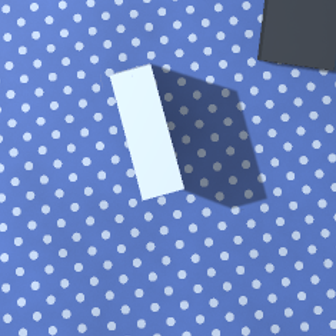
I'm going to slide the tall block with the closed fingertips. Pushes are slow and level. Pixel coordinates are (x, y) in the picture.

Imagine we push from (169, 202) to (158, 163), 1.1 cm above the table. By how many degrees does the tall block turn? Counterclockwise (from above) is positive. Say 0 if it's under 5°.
0
